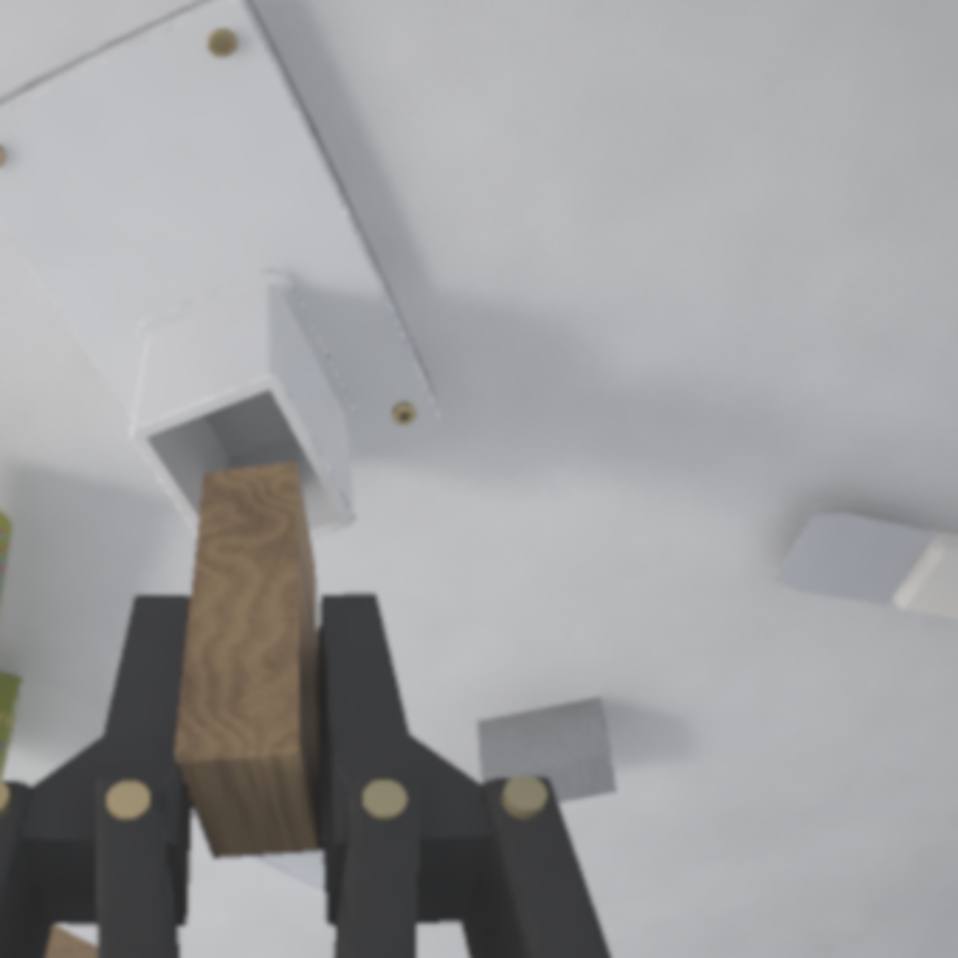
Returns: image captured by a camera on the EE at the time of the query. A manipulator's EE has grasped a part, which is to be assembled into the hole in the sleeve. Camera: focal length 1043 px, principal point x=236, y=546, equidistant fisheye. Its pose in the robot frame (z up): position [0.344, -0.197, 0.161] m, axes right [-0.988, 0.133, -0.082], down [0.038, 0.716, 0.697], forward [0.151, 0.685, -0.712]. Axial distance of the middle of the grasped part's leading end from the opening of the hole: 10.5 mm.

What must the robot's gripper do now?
Twist the part 15° counterclockwise, as seen from its rear end. Then slide it straight in.

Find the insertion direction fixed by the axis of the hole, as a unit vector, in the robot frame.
[0.07, 0.02, -1.00]

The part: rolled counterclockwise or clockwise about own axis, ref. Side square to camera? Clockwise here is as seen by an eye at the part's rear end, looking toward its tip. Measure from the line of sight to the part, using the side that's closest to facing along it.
Counterclockwise

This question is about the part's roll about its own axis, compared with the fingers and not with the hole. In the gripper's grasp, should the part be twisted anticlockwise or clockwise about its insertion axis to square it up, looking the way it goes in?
Clockwise

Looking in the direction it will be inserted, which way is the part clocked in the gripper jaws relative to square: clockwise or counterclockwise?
Counterclockwise

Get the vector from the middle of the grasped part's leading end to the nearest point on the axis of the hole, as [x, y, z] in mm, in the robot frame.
[2.5, 0.3, 0.2]

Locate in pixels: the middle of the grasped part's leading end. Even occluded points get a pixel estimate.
x=261, y=520

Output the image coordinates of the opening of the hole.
x=246, y=479

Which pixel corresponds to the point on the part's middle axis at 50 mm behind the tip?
x=252, y=793

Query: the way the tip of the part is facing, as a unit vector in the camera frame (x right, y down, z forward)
[0.04, -0.65, 0.76]

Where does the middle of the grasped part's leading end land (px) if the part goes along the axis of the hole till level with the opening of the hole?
x=261, y=476
